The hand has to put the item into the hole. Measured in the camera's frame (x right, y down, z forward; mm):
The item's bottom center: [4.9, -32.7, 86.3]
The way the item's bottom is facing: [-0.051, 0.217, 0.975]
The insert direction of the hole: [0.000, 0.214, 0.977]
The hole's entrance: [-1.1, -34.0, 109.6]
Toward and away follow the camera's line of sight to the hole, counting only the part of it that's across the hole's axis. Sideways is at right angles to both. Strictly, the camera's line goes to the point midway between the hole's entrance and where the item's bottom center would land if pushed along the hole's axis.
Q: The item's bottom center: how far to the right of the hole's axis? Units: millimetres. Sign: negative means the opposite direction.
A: 6.2

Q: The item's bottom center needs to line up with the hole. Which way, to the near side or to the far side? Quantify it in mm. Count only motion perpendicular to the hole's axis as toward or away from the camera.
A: far side, 6.1 mm

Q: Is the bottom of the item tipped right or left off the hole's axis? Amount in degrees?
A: left, 3°
